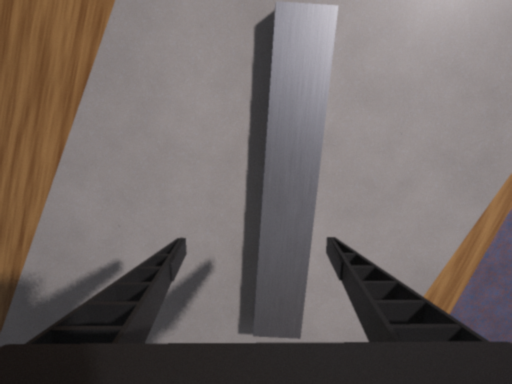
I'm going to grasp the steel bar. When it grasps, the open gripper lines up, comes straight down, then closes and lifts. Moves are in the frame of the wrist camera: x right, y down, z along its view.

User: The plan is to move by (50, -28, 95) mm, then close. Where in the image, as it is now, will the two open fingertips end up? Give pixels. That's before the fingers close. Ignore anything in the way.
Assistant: (274, 191) and (362, 190)

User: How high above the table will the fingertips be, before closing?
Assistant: 8 mm

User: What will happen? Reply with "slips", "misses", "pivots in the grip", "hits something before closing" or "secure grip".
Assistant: hits something before closing
